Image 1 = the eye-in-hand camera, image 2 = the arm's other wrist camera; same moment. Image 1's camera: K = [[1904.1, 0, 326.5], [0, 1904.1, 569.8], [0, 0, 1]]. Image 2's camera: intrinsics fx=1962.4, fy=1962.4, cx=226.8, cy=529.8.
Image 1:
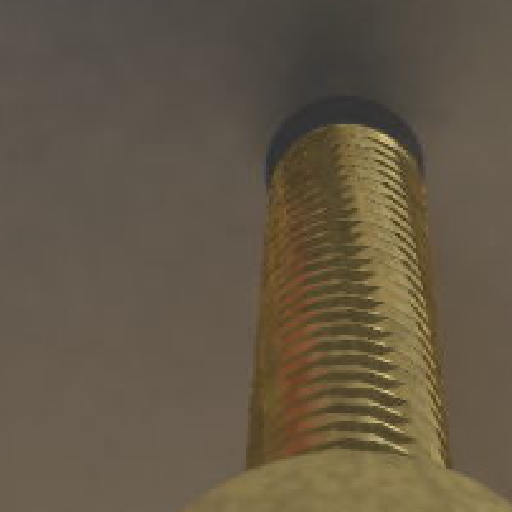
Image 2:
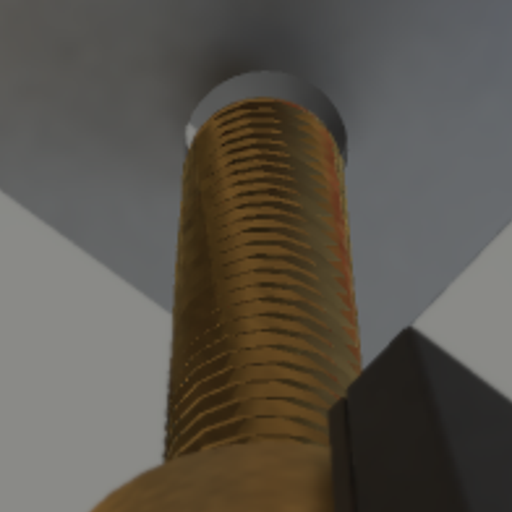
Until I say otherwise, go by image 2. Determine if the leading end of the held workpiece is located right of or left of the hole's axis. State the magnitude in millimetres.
left, 0.2 mm
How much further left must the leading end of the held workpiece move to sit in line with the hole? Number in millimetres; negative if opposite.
-0.2
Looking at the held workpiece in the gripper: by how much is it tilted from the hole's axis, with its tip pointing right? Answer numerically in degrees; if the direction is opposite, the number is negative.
-1
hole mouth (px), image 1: [344, 173]
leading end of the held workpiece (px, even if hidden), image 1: [346, 195]
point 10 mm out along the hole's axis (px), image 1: [345, 212]
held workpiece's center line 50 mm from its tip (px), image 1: [348, 438]
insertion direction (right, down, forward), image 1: [0.00, -0.56, 0.83]
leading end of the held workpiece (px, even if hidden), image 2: [263, 169]
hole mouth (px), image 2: [265, 150]
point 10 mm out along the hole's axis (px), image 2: [265, 189]
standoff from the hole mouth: 5.2 mm
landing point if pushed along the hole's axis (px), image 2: [263, 149]
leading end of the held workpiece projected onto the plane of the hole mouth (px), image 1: [345, 175]
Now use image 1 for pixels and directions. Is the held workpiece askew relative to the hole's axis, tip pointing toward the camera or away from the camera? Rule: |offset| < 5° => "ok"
ok
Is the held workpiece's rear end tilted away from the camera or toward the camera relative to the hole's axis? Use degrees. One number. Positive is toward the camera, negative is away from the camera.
1
